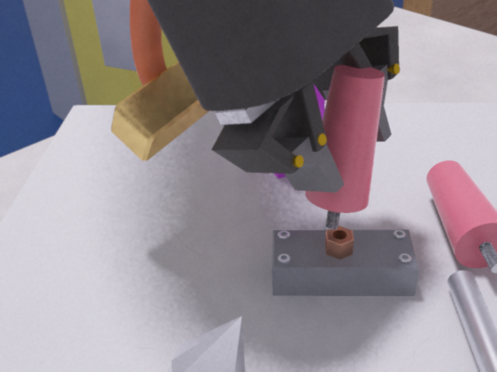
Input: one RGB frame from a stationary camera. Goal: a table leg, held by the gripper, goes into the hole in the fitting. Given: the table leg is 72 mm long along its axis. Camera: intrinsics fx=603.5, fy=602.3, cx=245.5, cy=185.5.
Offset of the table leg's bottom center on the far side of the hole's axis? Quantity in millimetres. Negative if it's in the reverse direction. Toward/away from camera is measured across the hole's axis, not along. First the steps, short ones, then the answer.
Bottom at (331, 226), hole at (339, 234)
Gap along the axis ≈ 3.0 mm
Pushed straight in, it lands at (331, 231)
Its miss has a component of 2.6 px away from the camera
Scale that way ≈ 1.43 px/mm
Offset = 2.6 / 1.43 = 1.8 mm
Answer: 1.8
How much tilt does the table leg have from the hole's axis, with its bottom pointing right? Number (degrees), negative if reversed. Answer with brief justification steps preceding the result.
Bottom at (331, 226)
50 mm back along its center line: (350, 123)
If it were straight, that would be at (335, 132)
The difference has a component of 13.8 px right
At about 2.47 px/mm, that's 13.8 / 2.47 = 5.6 mm
Its tail end leans asin(5.6 / 50) = 6° that way, so its bottom points left
Answer: -6
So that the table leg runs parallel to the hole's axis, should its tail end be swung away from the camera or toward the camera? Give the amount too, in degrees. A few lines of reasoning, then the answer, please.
Bottom at (331, 226)
50 mm back along its center line: (350, 123)
If it were straight, that would be at (335, 132)
The difference has a component of 11.7 px away from the camera
At about 1.25 px/mm, that's 11.7 / 1.25 = 9.4 mm
Its tail end leans asin(9.4 / 50) = 11° that way, so its bottom points toward the camera
Answer: Toward, 11 degrees
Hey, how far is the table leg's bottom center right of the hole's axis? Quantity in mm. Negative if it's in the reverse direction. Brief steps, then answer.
Bottom at (331, 226), hole at (339, 234)
Gap along the axis ≈ 3.0 mm
Pushed straight in, it lands at (331, 231)
Its miss has a component of 8.7 px left
Scale that way ≈ 2.23 px/mm
Offset = 8.7 / 2.23 = 3.9 mm
Answer: -3.9
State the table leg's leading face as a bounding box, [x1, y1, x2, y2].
[325, 223, 337, 229]
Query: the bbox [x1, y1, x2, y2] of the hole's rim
[332, 230, 347, 239]
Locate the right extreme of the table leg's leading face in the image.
(337, 227)
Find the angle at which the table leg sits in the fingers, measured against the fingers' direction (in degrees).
30 degrees
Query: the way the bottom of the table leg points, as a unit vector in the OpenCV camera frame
[-0.09, 0.89, 0.44]
